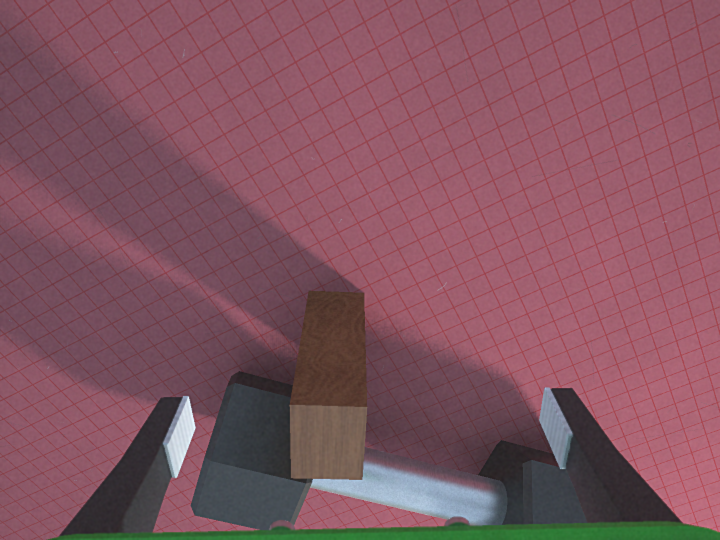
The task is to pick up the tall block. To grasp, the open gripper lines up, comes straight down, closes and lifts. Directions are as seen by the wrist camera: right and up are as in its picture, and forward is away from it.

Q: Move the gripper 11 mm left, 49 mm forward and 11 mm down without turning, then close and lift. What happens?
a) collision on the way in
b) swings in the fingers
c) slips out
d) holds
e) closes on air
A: d

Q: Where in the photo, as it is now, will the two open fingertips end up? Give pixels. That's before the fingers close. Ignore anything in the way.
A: (202, 405) and (470, 399)
